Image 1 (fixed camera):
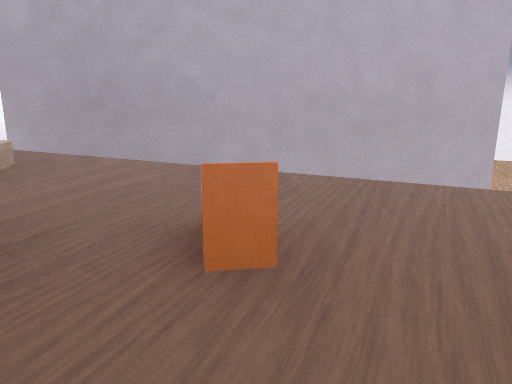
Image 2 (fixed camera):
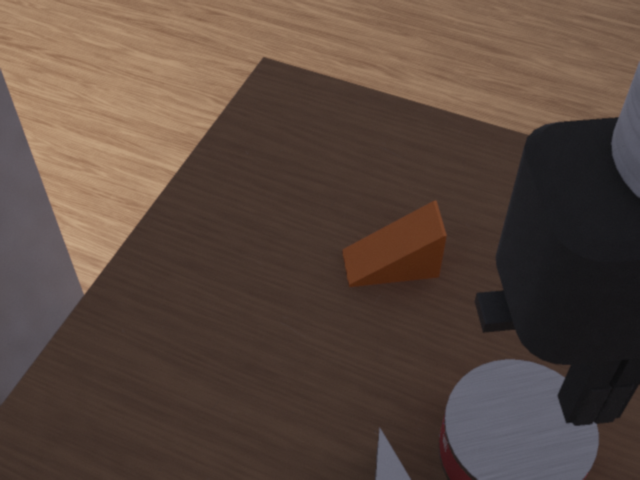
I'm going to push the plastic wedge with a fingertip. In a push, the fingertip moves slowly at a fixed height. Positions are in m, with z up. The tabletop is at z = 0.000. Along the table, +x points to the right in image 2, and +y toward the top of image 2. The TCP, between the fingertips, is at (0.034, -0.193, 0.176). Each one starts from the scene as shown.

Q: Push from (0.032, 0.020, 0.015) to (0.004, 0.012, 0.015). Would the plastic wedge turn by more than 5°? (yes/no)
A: no

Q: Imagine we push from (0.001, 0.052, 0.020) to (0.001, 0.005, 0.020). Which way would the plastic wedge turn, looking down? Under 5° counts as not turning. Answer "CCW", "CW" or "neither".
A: CW

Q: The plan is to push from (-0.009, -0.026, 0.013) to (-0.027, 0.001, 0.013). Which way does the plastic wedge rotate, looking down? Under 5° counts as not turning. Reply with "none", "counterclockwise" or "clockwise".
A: clockwise
